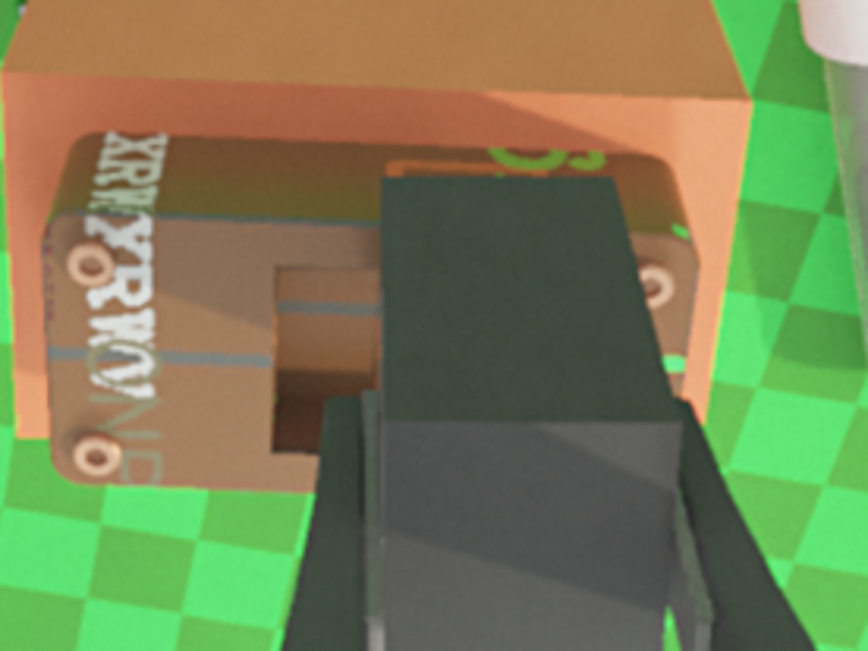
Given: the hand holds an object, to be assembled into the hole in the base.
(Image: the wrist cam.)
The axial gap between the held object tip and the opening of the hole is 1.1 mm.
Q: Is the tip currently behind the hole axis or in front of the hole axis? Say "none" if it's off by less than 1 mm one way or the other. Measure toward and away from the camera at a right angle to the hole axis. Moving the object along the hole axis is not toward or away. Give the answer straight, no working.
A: in front
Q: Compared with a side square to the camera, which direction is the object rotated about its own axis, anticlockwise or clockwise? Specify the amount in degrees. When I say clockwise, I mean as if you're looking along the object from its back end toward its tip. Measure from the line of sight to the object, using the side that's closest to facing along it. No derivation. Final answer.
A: 8° clockwise
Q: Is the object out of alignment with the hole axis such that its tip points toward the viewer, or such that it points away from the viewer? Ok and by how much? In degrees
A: 4° away
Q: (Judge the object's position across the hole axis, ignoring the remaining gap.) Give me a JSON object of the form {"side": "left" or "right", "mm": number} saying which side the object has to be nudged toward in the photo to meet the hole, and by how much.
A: {"side": "left", "mm": 12.0}
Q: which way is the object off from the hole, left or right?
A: right
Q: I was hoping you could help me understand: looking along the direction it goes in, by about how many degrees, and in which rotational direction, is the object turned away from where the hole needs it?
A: 2° counterclockwise
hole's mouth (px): [386, 366]
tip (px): [494, 279]
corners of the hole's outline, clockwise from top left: [274, 264], [508, 274], [492, 462], [270, 453]
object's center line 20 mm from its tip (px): [506, 379]
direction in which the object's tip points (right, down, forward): [0.01, -0.38, 0.93]
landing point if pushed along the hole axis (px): [493, 274]
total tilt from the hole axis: 4°
